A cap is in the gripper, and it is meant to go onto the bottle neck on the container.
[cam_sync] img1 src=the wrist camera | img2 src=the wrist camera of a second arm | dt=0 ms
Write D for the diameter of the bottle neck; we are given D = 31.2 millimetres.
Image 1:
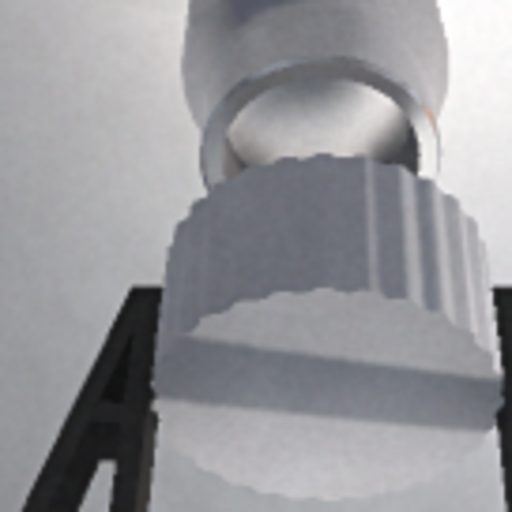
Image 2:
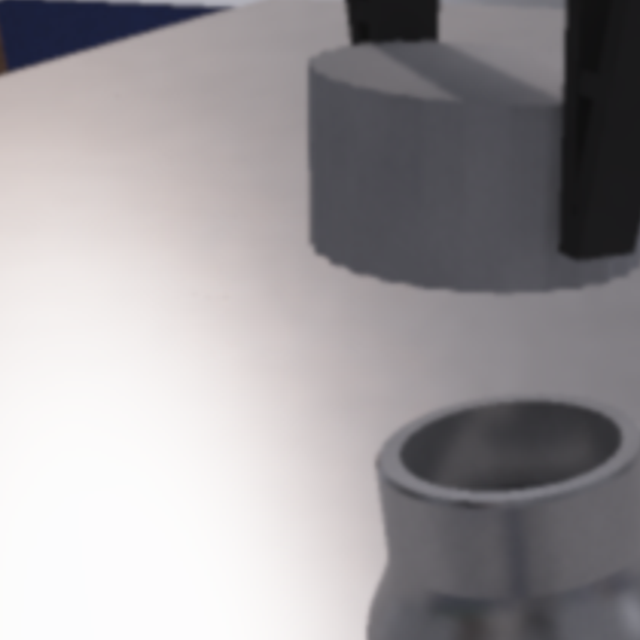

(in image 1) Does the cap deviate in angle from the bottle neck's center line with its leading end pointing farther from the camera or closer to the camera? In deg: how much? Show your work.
If it were straight, the cap would be seen about 40° from end-on
It's seen about 47° from end-on
Its tail end leans 47 - 40 = 7° farther from the camera, so its leading end points closer to the camera
=> Closer, 7°
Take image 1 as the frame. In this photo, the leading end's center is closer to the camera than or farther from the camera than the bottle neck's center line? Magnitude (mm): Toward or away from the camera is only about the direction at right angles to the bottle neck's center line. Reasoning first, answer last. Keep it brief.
Image 1: leading end at (327, 273), bottle neck at (321, 162)
Image 2: leading end at (480, 245), bottle neck at (511, 443)
Let g be the gap along the axis, d the offset away from image 1's camera, and s the offset to the right in image 1
s ≈ 0.0 mm
In image 1 it looks 12.4 mm out along the axis: 0.57 g + 0.82 d = 12.4
In image 2 it looks 21.8 mm out along the axis: 0.92 g + 0.22 d + 0.34 s = 21.8
Solving: g = 24.1 mm, d = -1.6 mm
=> Closer, 1.6 mm
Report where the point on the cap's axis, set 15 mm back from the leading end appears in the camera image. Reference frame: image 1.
(327, 377)
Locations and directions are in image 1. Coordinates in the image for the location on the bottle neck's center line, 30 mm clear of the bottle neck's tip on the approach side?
(329, 318)
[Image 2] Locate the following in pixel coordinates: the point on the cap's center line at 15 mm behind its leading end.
(483, 106)
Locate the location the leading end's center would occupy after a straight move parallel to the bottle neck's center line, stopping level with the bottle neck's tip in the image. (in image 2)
(500, 447)
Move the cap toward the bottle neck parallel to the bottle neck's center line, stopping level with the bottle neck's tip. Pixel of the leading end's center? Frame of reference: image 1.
(320, 152)
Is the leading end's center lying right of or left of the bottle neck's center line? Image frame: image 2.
Left
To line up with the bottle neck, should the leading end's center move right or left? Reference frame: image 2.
Right
